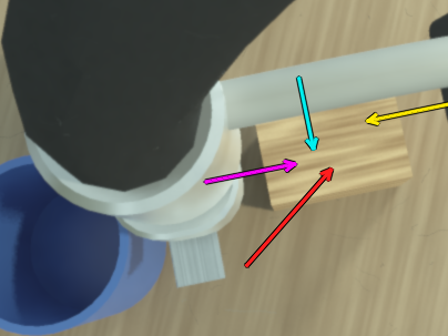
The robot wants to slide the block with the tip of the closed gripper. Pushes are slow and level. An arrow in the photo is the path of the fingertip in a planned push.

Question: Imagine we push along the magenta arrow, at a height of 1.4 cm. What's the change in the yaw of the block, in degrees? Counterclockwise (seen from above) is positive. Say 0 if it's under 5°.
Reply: 0

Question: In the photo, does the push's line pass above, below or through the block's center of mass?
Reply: Through it

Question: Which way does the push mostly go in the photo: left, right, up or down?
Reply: right

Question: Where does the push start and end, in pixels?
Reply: From [205, 181] to [294, 164]
